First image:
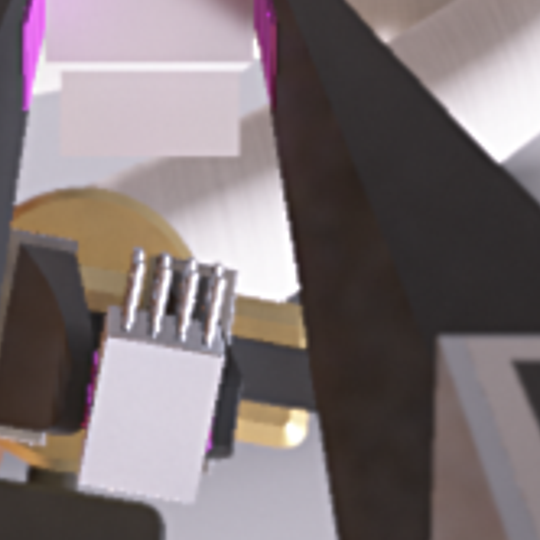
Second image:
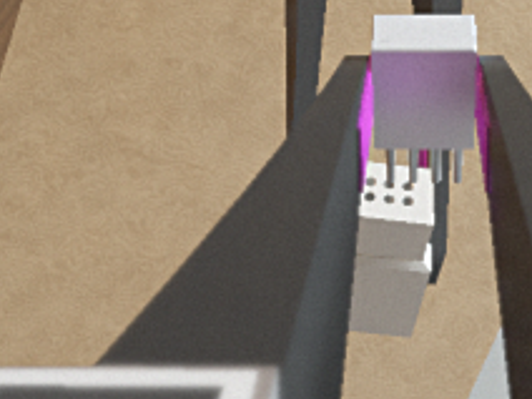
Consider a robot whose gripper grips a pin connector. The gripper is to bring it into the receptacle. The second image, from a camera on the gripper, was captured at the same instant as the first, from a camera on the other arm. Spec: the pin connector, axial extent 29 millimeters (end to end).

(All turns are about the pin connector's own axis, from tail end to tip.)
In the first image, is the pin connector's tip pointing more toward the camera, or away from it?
toward
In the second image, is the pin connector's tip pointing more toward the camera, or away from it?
away
